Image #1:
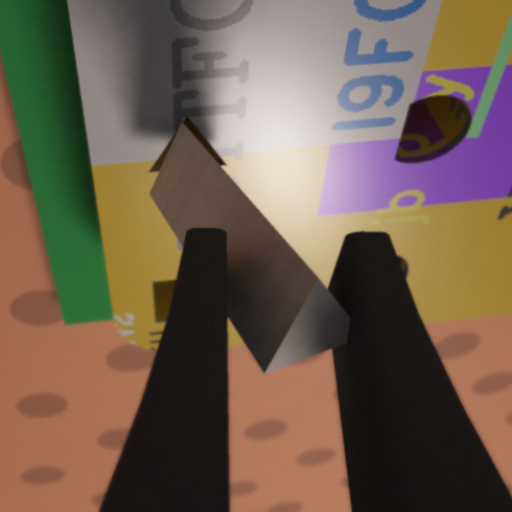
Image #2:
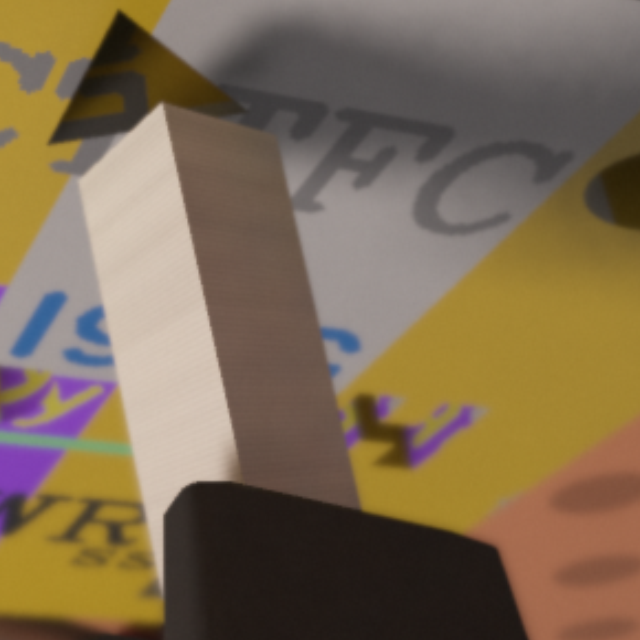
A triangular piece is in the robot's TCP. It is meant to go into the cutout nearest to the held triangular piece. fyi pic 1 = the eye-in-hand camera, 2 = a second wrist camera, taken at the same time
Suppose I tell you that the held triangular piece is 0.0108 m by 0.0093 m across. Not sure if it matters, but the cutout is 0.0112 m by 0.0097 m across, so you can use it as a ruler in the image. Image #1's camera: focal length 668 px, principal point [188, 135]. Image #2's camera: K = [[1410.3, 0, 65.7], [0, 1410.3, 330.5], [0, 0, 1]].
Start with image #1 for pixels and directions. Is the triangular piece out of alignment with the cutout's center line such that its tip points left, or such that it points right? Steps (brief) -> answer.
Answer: Tip at [185, 163]
30 mm back along its center line: [300, 309]
If it were straight, that would be at [221, 374]
The difference has a component of 87.3 px right
At about 10.33 px/mm, that's 87.3 / 10.33 = 8.5 mm
Its back end leans asin(8.5 / 30) = 16° that way, so its tip points left
Answer: Left
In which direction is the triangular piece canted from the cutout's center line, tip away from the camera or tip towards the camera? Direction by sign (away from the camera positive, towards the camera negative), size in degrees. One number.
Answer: +12
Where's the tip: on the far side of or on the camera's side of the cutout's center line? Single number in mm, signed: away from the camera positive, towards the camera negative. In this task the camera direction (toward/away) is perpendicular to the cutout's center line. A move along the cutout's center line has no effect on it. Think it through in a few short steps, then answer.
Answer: Image #1: tip at [185, 163], cutout at [187, 152]
Image #2: tip at [172, 141], cutout at [138, 92]
Let g be the gap along the axis, d the offset away from image #1's camera, and s the offset to the right in image #1
s ≈ -0.6 mm
In image #1 it looks 1.5 mm out along the axis: 0.69 g + 0.72 d = 1.5
In image #2 it looks 2.7 mm out along the axis: 0.77 g - 0.2 d + 0.6 s = 2.7
Solving: g = 3.6 mm, d = -1.4 mm
Answer: -1.4
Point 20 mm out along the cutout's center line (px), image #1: [208, 270]
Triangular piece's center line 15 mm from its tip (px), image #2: [233, 427]
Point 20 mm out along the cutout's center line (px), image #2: [172, 435]
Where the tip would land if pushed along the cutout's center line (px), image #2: [166, 87]
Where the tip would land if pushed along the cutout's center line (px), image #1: [182, 145]
